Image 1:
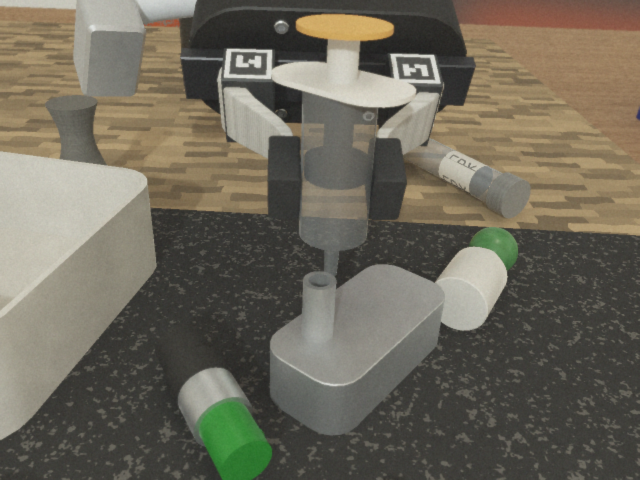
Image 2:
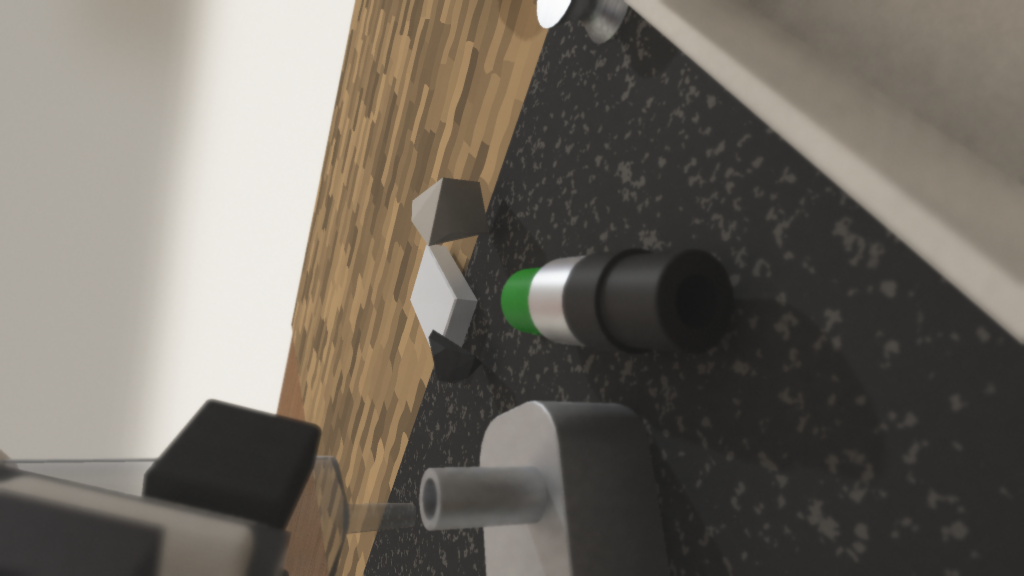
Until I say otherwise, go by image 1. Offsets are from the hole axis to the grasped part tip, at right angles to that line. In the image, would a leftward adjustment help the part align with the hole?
Yes

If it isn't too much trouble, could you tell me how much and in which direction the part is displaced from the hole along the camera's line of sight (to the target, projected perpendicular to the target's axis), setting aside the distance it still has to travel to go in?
1 mm away from the camera
